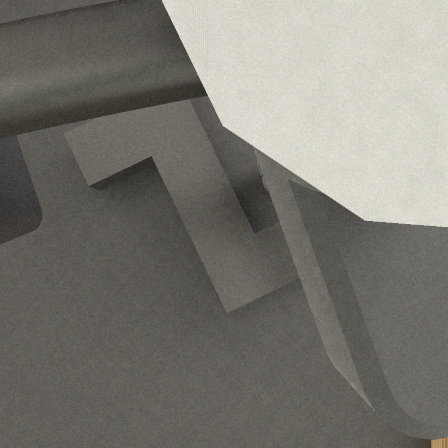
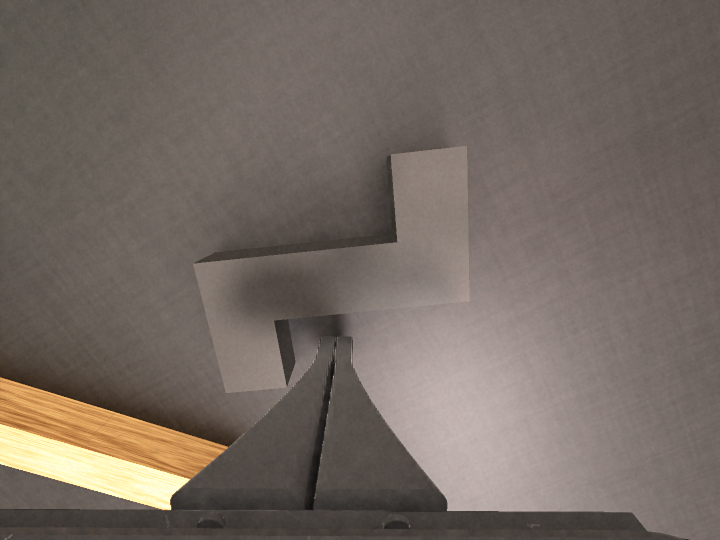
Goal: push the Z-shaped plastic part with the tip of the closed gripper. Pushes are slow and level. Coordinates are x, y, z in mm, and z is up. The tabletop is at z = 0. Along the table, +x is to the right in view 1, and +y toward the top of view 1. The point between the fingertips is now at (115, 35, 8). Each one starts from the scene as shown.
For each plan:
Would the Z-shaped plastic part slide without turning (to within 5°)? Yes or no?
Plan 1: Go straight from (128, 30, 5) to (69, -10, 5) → No
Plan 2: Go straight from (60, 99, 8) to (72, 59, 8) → Yes
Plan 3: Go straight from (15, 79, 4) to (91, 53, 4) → No
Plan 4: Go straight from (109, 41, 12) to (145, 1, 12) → No
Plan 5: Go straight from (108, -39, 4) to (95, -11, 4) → Yes
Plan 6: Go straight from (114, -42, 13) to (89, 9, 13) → Yes
